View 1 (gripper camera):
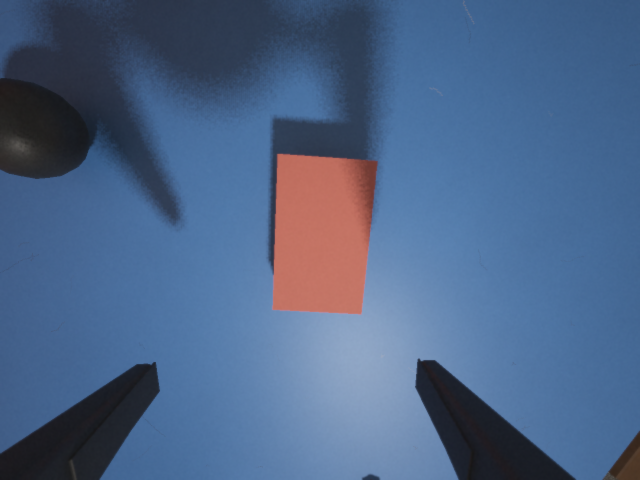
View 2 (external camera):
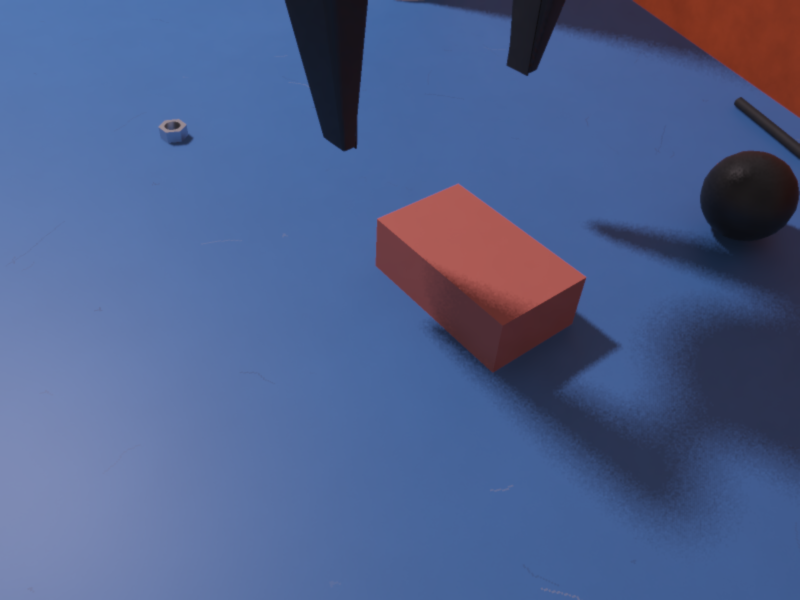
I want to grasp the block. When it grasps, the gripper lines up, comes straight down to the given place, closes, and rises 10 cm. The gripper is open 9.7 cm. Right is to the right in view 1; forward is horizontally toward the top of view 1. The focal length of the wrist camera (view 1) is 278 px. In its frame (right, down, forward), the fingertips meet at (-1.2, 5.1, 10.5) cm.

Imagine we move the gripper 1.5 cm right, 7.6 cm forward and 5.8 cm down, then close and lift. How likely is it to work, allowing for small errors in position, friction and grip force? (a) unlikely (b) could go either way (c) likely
c

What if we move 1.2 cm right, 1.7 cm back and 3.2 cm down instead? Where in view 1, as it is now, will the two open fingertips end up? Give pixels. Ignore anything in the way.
(222, 360) and (415, 358)

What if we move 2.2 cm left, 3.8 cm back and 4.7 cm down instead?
(172, 378) and (344, 376)
